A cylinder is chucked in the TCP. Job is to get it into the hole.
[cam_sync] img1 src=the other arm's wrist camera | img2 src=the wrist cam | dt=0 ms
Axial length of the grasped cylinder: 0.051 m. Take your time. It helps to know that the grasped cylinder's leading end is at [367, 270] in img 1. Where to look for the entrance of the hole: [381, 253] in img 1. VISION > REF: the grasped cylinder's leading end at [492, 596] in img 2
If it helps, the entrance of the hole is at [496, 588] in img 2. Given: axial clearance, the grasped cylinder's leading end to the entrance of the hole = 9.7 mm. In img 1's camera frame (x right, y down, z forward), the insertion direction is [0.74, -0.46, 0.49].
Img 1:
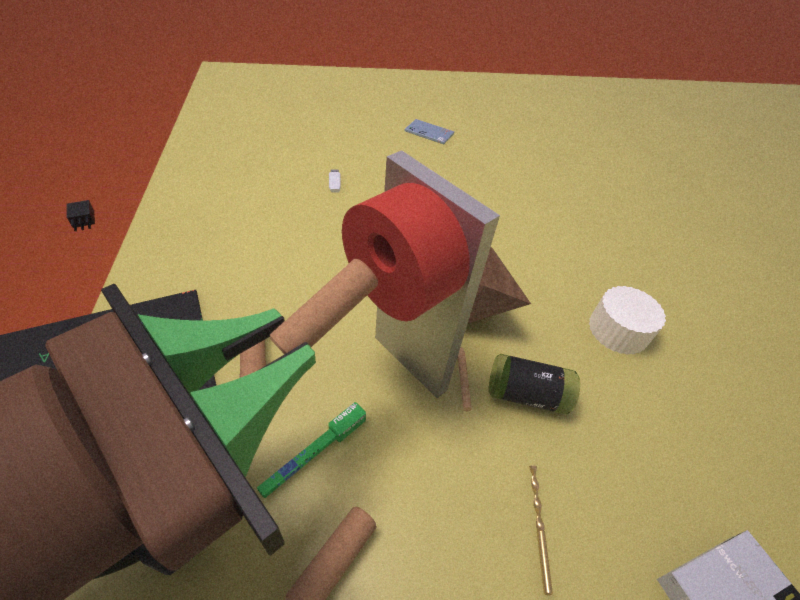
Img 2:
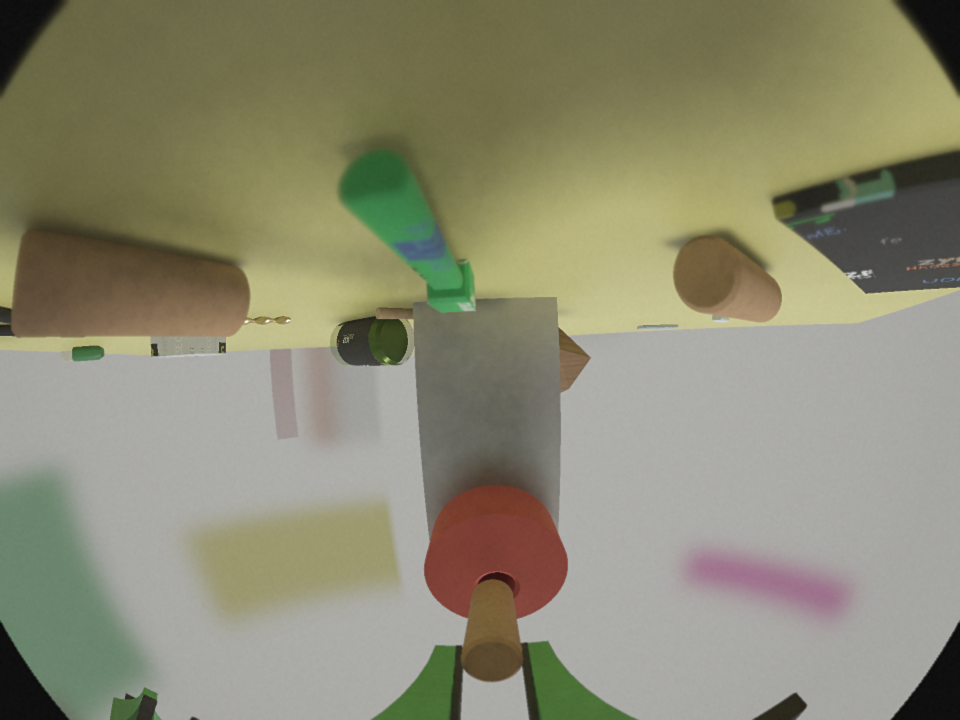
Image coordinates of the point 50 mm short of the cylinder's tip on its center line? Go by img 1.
[282, 348]
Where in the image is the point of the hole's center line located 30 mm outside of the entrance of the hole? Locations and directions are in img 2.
[499, 639]
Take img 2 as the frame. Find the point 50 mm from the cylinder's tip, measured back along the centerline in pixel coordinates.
[492, 660]
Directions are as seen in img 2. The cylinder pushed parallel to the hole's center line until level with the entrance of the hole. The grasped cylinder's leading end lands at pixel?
[491, 582]
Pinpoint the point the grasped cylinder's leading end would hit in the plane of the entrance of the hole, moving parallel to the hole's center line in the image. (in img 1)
[383, 261]
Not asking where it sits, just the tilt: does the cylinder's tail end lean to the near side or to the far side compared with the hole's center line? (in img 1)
Far side
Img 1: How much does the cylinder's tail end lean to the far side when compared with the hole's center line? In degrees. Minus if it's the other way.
15
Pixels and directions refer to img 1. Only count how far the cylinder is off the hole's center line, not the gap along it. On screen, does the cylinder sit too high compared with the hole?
No
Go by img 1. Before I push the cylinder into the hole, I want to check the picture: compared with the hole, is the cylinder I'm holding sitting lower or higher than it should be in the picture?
lower
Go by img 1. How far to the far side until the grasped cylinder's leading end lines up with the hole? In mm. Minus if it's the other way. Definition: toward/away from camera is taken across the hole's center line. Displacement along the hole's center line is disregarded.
-2.1
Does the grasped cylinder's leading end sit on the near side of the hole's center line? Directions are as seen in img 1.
No
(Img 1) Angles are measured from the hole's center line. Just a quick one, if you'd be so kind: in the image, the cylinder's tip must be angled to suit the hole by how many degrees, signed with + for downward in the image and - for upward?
+13°
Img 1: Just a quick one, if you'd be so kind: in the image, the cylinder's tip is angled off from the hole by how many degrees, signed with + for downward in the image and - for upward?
-13°
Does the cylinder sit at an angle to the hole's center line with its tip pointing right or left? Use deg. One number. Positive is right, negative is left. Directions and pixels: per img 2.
1
